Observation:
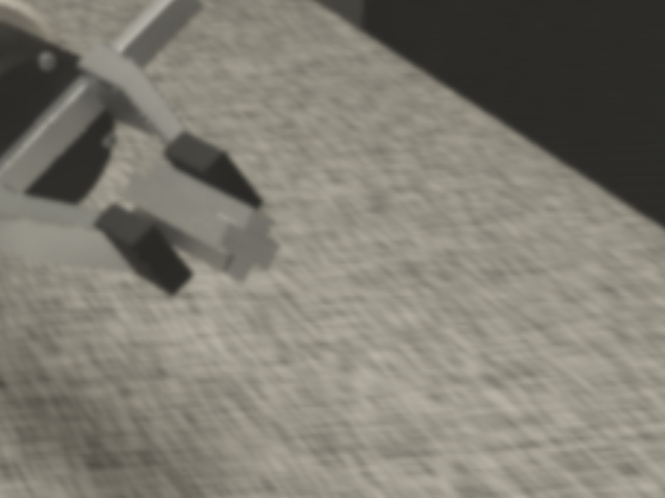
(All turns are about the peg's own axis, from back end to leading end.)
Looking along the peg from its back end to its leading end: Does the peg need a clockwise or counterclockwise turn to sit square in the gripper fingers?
counterclockwise

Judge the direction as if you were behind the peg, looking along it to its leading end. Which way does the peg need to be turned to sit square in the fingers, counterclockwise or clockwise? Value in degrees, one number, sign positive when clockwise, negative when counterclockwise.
-22

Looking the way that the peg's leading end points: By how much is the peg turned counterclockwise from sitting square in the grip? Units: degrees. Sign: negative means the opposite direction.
-22
